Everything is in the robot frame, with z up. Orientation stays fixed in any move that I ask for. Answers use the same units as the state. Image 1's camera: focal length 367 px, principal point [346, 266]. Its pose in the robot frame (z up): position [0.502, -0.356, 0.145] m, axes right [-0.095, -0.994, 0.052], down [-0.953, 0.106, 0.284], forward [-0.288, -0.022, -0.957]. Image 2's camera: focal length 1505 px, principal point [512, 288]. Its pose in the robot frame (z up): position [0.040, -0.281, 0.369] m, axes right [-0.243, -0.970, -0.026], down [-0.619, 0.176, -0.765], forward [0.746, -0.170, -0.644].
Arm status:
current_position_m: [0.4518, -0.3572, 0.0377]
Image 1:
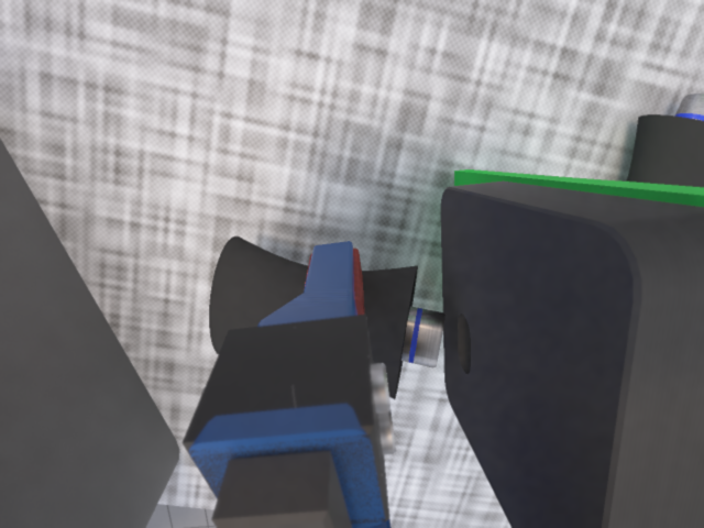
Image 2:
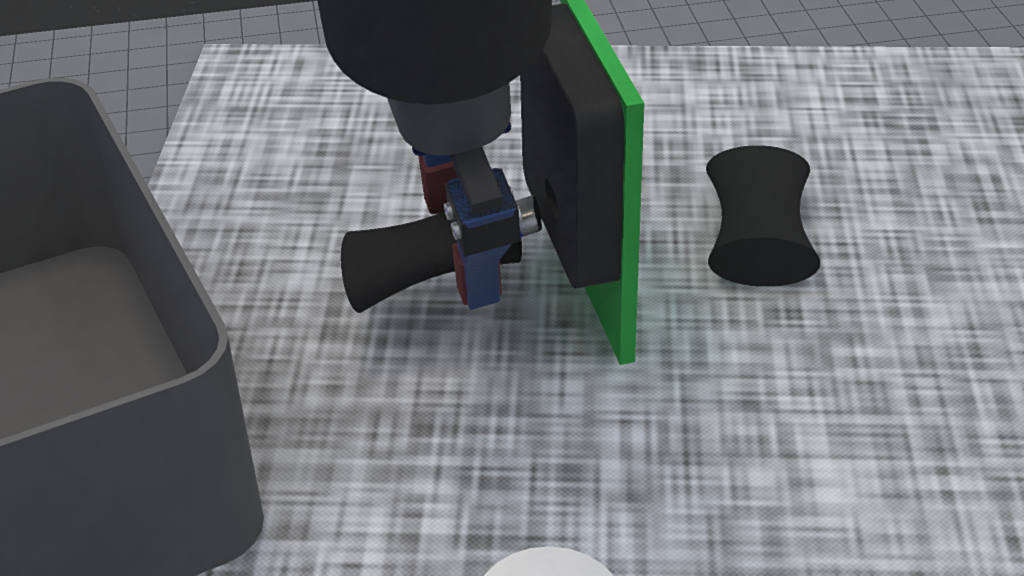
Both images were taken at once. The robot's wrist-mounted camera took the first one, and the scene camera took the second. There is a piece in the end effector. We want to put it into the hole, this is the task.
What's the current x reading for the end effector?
0.4518
